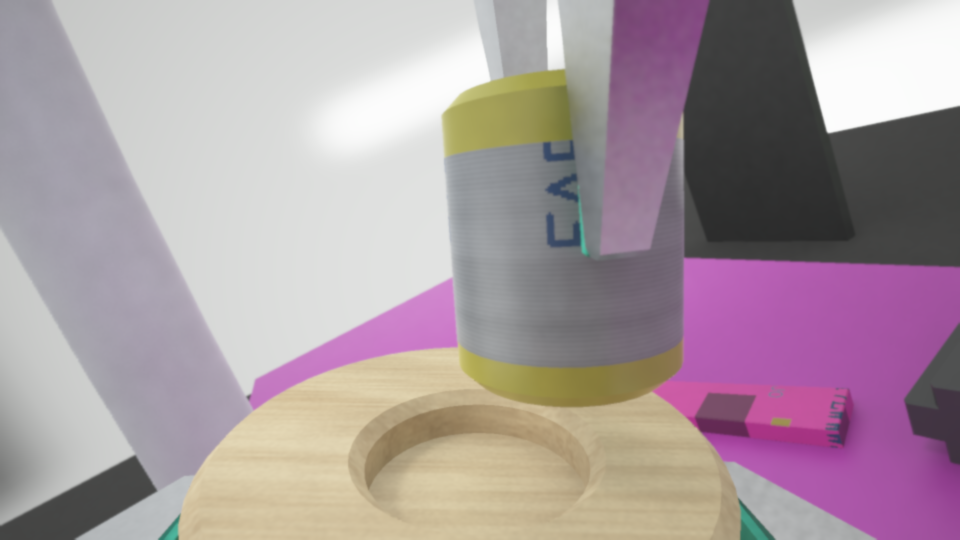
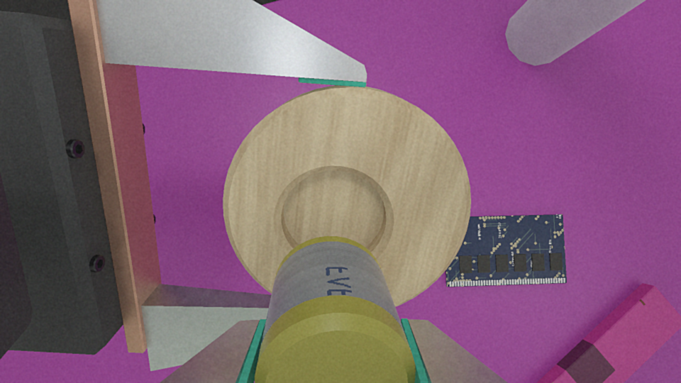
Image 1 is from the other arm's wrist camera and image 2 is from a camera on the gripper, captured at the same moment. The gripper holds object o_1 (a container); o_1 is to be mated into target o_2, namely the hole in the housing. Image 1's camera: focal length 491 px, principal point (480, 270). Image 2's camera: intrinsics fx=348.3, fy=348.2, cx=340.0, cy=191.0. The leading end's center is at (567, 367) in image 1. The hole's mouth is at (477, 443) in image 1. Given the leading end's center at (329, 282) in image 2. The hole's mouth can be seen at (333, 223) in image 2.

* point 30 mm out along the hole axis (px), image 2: (333, 283)
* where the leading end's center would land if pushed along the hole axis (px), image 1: (564, 443)
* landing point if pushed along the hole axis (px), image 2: (329, 260)
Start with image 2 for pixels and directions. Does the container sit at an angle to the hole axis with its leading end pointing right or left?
left
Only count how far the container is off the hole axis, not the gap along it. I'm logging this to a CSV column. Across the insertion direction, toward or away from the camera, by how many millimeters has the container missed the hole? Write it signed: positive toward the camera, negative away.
-12.3
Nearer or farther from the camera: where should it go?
nearer
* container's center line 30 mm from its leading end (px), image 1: (558, 142)
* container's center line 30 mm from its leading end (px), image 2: (335, 365)
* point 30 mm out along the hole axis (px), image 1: (476, 232)
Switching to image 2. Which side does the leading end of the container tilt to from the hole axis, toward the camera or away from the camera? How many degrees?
away, 3°
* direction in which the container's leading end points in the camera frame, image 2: [-0.07, -0.29, 0.96]
